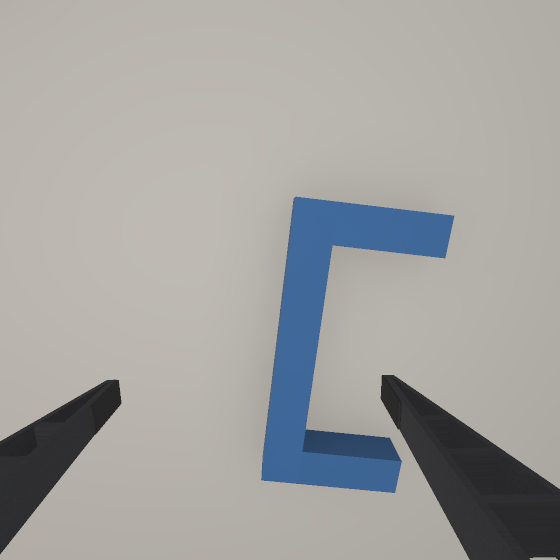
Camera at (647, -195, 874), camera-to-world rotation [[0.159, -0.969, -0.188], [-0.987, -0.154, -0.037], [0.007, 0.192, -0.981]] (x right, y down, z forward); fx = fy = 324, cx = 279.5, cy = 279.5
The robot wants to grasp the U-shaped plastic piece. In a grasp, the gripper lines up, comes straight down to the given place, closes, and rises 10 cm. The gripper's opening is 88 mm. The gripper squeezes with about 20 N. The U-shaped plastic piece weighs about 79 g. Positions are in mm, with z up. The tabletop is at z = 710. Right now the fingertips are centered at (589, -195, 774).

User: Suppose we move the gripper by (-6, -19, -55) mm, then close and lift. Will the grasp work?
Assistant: Yes.

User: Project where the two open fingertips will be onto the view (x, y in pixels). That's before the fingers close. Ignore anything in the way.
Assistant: (209, 349) and (381, 346)

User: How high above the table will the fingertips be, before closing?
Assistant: 9 mm
